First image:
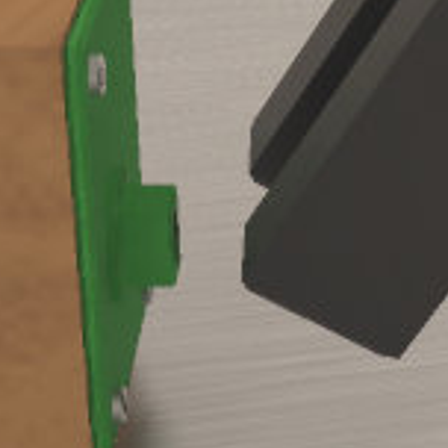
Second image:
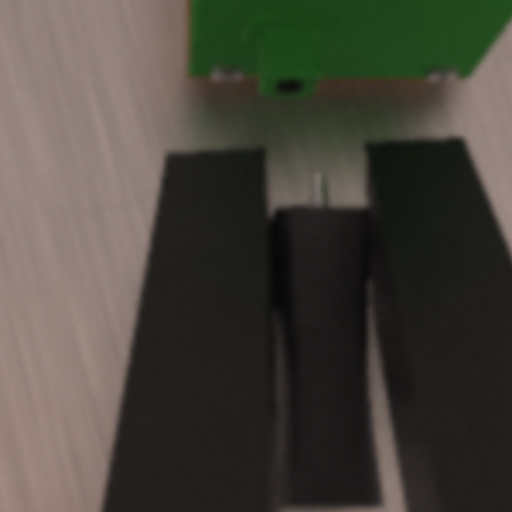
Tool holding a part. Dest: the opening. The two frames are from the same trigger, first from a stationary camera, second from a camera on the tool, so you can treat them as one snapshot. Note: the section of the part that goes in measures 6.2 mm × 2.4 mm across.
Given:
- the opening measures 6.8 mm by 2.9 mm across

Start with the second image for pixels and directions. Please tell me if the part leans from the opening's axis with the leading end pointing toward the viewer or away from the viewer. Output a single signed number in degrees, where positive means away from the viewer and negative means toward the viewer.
2.0
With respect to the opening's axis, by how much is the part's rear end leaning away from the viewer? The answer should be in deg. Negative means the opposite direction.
-2.0
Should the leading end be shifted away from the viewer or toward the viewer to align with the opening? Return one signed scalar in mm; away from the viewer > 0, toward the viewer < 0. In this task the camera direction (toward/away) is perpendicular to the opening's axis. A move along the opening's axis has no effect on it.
-0.6
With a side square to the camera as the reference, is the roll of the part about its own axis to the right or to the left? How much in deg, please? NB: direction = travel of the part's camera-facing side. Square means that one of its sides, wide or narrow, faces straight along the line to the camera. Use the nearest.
Can't tell exactly from this view: somewhere between 8.0 degrees left and 25.0 degrees right. A closer look or another angle would help.
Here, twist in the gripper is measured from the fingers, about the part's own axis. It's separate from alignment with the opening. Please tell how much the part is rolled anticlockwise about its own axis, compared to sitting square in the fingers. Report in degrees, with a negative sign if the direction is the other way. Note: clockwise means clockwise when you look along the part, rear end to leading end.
-6.1
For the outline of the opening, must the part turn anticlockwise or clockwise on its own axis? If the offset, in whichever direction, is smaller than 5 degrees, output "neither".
neither
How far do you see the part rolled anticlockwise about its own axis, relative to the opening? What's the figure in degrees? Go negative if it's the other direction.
-1.2
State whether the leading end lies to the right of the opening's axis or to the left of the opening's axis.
Right
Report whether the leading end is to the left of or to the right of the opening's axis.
Right
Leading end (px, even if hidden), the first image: (273, 227)
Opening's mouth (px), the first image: (176, 236)
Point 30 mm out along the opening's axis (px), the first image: (420, 241)
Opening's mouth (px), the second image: (289, 86)
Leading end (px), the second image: (318, 176)
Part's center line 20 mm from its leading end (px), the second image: (321, 337)
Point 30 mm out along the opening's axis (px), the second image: (293, 324)
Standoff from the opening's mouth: 11.7 mm
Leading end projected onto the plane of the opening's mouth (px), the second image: (316, 87)
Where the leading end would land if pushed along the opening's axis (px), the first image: (179, 225)
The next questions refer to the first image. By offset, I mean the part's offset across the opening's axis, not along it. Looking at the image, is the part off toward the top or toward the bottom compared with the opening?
It's off toward the top of the image.
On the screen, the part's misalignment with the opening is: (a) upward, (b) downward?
(a) upward
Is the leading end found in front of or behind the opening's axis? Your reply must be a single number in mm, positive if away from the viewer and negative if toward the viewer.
3.2
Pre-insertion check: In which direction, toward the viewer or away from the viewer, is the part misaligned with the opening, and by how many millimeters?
Away from the viewer, 3.2 mm
